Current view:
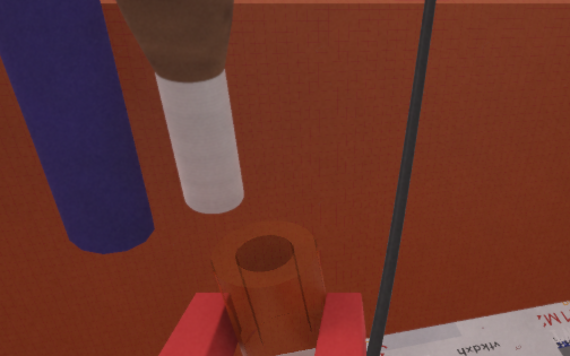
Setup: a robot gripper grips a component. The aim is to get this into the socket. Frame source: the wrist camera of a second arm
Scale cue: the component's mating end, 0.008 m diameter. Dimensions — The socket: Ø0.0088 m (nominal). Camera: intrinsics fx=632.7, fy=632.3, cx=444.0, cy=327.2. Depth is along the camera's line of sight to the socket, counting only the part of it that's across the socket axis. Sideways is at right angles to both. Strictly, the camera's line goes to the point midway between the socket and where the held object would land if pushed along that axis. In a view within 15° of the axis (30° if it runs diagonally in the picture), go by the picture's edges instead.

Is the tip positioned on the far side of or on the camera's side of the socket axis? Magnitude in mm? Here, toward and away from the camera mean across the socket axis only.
1.9 mm to the far side
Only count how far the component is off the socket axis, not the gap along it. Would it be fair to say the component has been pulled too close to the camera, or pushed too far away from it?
pushed
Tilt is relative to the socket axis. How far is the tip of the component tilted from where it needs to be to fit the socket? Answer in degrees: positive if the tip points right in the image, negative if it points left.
-5.3°
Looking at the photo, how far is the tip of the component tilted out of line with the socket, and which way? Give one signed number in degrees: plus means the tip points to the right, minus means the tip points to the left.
-5.3°
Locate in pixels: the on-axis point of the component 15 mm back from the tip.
(195, 97)
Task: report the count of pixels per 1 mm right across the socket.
6.7
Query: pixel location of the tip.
(215, 197)
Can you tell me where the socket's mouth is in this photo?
(264, 252)
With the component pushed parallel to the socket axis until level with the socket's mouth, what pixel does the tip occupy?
(232, 252)
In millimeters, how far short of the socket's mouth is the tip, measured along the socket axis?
9.9 mm
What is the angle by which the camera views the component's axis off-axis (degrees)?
56.1
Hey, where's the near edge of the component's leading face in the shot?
(218, 213)
